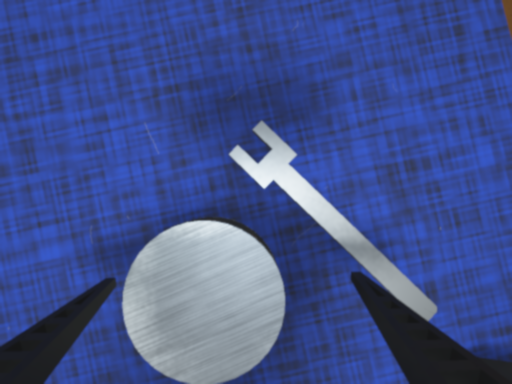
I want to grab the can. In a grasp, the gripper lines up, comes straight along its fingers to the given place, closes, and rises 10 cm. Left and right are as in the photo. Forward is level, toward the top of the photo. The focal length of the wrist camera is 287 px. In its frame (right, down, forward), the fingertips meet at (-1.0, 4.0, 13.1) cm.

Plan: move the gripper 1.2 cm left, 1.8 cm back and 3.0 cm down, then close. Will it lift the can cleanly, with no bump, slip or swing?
Yes
